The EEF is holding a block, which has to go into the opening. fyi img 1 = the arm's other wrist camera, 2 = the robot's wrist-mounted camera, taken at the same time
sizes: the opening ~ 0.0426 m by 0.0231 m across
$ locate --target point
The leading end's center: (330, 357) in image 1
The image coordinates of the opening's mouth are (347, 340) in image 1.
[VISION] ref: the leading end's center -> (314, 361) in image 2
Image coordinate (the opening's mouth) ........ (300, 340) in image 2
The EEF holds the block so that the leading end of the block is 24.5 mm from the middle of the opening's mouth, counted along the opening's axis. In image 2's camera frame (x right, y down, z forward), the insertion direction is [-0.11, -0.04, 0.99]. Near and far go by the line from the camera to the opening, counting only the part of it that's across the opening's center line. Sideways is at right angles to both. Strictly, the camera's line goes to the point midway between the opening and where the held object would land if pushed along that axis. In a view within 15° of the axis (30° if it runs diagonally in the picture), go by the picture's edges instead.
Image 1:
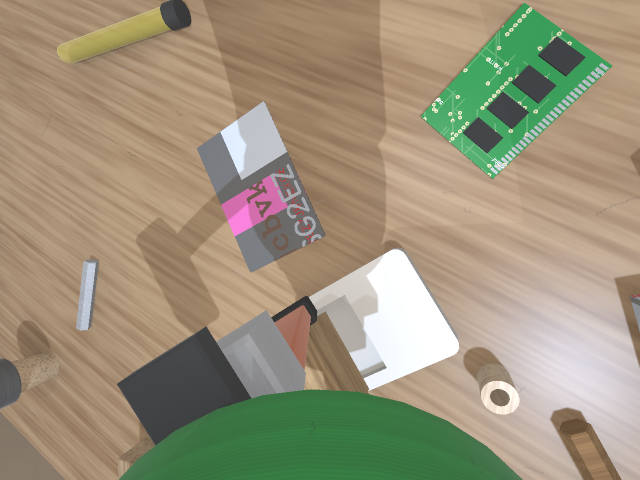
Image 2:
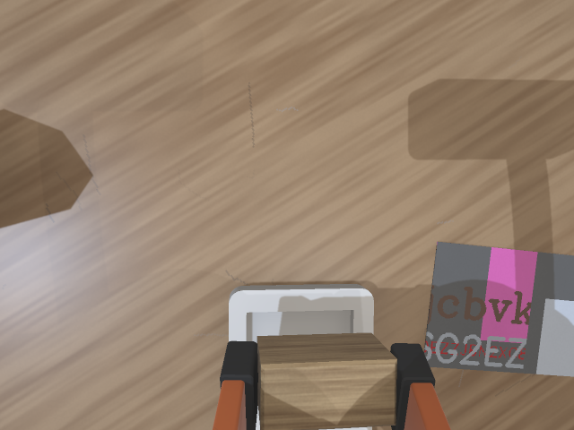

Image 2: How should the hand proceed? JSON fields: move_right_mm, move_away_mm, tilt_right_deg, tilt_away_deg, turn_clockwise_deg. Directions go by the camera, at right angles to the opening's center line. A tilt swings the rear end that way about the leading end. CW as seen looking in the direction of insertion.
{"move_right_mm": -1.4, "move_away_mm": 0.2, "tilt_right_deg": 0, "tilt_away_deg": 0, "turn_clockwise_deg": 0}
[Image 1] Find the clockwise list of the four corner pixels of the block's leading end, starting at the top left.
(296, 329), (325, 313), (366, 386), (335, 400)
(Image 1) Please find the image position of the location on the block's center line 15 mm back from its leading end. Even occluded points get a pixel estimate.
(319, 371)
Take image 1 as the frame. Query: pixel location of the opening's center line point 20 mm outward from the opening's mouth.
(335, 354)
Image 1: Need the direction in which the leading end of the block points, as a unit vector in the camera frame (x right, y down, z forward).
[0.34, -0.07, 0.94]
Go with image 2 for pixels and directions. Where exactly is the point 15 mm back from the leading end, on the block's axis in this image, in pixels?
(322, 380)
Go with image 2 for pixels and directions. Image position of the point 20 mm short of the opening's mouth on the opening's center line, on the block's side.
(308, 358)
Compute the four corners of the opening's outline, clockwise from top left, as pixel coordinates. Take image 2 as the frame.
(246, 312), (353, 309), (352, 366), (246, 371)
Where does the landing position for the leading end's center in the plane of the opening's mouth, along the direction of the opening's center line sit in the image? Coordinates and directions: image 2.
(303, 338)
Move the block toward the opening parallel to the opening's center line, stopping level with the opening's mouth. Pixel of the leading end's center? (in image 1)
(344, 338)
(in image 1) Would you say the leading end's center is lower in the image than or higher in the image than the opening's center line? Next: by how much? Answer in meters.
0.001 m higher
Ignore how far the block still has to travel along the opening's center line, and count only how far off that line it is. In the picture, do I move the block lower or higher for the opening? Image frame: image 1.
Move it lower in the picture.
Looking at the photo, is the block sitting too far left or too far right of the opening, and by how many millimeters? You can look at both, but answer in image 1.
Too far left, 1 mm
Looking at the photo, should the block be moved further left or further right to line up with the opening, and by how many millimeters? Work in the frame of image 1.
Further right, 1 mm
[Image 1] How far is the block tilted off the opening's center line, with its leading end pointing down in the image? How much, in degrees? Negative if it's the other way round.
0
